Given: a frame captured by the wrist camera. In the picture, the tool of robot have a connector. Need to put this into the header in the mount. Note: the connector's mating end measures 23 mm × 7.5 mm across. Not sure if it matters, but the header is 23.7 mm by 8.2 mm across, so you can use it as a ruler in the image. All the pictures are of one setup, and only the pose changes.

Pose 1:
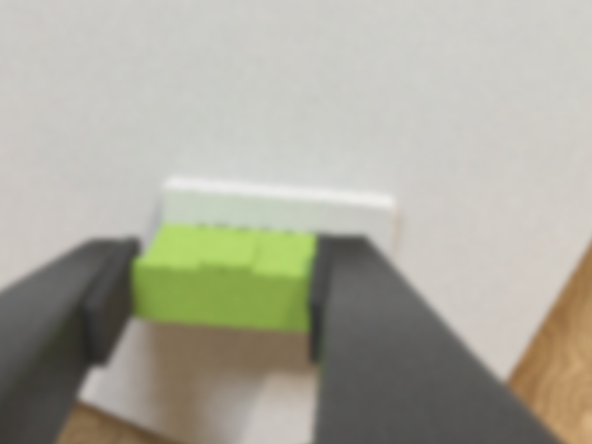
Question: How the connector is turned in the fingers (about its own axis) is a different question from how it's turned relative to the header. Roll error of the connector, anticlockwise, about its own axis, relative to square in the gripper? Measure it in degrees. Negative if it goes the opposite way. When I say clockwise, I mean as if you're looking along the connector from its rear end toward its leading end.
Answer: -6
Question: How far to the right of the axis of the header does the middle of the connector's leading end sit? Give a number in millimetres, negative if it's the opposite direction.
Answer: -5.4
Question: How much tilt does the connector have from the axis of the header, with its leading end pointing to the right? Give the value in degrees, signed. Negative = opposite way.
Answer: 0
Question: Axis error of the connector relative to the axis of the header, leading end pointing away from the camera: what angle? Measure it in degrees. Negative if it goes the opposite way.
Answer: 0
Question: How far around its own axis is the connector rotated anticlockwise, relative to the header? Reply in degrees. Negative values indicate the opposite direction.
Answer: 0
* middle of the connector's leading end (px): (239, 251)
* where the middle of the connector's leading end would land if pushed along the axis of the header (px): (239, 250)

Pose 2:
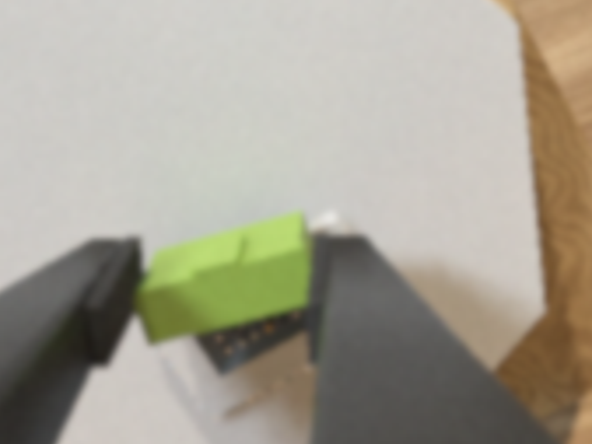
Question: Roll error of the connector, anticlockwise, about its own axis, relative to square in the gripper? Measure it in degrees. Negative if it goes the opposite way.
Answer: 15
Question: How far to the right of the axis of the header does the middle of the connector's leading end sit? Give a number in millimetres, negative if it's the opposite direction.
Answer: -7.7
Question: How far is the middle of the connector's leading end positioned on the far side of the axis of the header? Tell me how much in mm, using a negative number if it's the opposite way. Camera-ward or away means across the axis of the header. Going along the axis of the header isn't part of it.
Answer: -10.1
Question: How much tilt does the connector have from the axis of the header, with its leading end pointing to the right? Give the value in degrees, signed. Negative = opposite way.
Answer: -1
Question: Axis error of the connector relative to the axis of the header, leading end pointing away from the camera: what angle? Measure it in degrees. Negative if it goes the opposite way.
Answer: 1
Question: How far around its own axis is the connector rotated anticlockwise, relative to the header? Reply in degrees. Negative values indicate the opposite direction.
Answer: -15
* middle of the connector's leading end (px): (236, 251)
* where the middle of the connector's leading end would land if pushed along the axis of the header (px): (236, 250)

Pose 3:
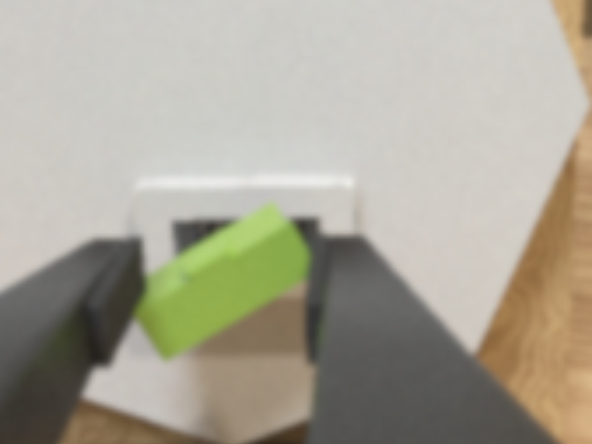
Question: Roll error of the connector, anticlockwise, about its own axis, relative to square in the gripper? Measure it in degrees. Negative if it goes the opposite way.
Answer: 28
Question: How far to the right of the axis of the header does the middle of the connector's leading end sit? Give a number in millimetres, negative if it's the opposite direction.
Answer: -3.1
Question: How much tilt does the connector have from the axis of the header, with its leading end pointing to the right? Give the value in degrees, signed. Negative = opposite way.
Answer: -7
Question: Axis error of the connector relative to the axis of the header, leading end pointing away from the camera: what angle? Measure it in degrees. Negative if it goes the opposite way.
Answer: 9
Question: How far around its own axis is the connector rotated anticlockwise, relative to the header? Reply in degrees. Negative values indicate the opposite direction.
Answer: 28
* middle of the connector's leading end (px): (220, 259)
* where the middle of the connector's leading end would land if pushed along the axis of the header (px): (227, 238)

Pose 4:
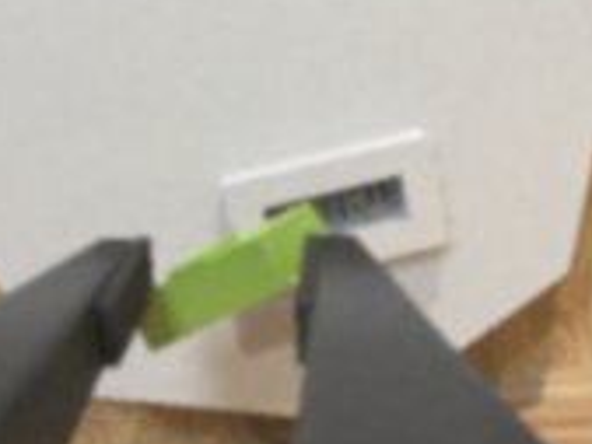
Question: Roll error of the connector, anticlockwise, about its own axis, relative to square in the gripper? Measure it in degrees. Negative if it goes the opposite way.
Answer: 30
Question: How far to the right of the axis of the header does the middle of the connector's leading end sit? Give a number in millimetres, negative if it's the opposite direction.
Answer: -13.3
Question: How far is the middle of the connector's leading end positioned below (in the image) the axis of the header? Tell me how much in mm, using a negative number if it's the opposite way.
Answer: 1.9
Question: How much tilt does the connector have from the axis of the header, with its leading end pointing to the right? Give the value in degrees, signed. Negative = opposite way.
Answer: 28
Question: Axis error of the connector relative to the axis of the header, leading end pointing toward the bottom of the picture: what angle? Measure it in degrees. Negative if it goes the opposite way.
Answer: -3
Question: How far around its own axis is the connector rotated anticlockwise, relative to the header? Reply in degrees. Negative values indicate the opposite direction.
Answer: 18
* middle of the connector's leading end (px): (262, 252)
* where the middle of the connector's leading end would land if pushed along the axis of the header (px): (257, 228)

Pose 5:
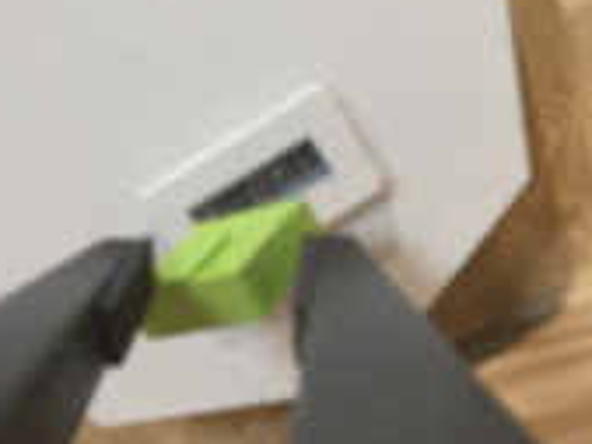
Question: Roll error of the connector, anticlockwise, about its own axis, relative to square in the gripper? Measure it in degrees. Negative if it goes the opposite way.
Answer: 31
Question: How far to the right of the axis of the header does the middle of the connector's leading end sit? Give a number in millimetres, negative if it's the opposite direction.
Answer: 1.8
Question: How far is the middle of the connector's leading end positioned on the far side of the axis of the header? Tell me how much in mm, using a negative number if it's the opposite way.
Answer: 1.9
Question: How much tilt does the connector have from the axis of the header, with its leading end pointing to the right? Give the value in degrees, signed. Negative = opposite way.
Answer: 20
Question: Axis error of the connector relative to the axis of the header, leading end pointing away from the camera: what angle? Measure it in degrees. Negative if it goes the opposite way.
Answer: -27
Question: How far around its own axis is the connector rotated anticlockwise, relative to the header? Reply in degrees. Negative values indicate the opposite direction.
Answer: -5
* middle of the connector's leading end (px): (262, 230)
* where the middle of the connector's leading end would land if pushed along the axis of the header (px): (268, 207)

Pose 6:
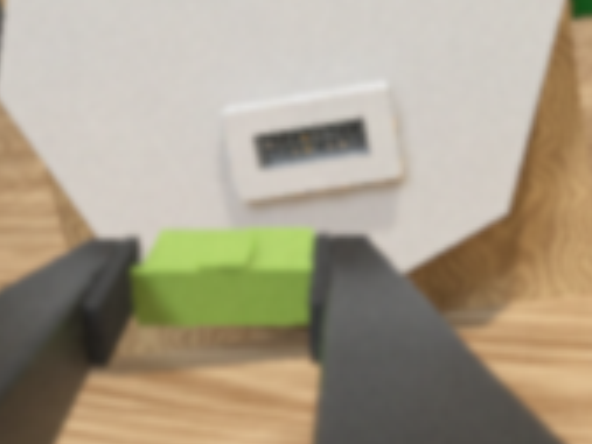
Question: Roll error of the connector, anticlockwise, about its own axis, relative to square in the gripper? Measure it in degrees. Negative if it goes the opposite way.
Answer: 0
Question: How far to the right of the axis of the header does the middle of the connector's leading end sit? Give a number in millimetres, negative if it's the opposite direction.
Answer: -2.5
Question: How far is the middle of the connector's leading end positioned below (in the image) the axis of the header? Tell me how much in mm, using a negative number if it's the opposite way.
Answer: 2.7
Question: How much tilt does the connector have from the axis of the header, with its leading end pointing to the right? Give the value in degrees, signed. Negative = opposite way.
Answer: -5
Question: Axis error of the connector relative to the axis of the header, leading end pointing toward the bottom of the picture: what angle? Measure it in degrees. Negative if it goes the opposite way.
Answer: -2
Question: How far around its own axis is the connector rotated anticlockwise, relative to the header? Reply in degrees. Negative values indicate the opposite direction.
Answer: -9
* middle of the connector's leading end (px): (239, 251)
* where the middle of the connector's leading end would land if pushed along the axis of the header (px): (299, 157)
